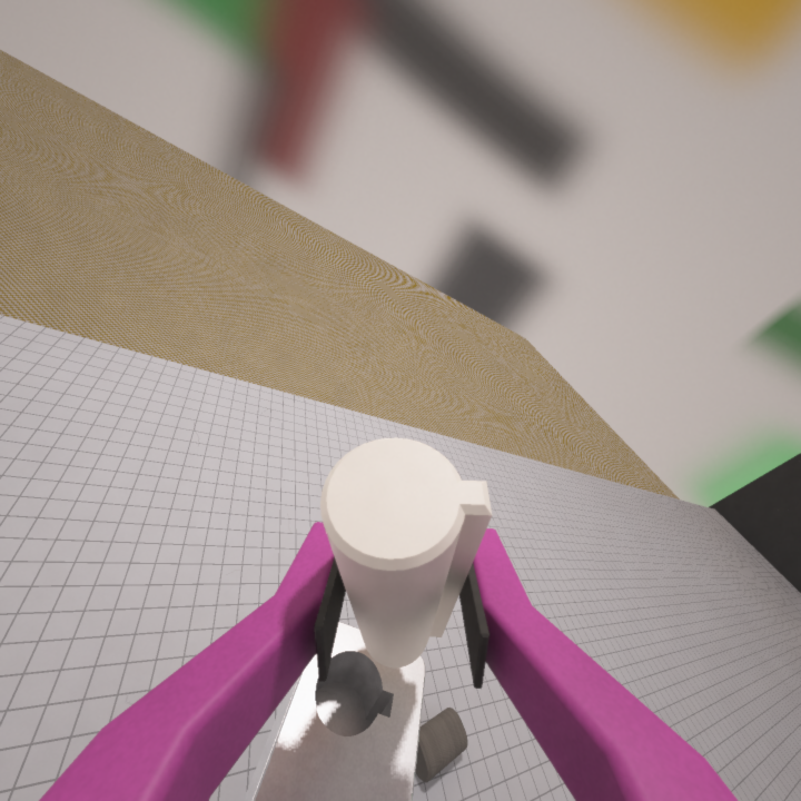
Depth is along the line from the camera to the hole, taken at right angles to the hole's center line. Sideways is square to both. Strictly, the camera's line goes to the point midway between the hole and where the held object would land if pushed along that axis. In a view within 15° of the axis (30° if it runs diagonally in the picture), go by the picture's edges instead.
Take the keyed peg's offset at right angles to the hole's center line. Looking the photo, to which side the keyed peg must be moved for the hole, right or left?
Left
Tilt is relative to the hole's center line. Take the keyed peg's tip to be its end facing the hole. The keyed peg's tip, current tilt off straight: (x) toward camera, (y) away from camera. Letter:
y
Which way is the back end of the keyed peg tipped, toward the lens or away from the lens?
Toward the lens
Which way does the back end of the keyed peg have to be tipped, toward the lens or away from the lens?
Away from the lens
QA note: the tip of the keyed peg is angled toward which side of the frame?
Right
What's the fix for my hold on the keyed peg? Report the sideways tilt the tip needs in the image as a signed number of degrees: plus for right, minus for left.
-7.0°
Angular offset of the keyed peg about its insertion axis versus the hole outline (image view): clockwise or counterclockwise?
counterclockwise
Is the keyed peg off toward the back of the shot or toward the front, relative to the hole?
Toward the back
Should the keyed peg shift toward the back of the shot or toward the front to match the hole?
Toward the front
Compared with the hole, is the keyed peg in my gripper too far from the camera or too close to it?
It's too far from the camera.
